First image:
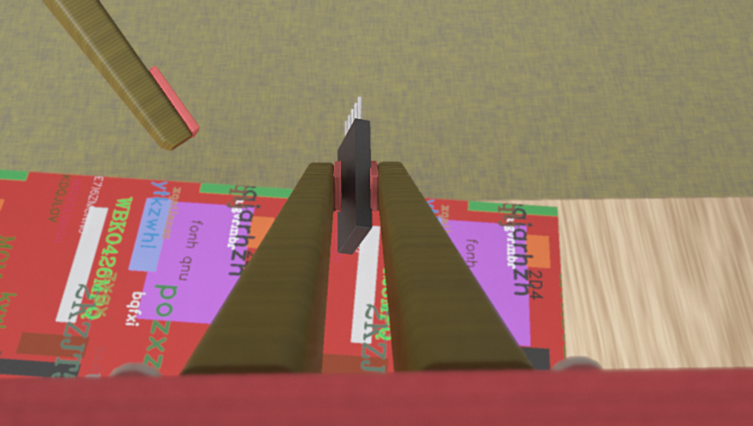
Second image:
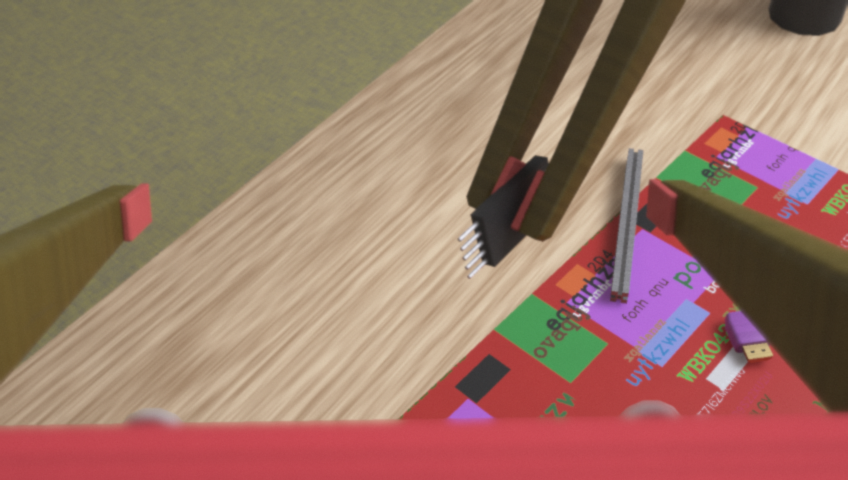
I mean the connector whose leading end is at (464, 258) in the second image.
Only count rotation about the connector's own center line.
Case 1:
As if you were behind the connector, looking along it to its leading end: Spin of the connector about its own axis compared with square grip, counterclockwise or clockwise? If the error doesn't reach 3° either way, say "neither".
Clockwise
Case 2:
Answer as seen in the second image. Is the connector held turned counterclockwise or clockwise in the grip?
Counterclockwise
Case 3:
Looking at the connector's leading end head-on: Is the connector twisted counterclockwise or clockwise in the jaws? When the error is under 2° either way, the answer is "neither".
Counterclockwise
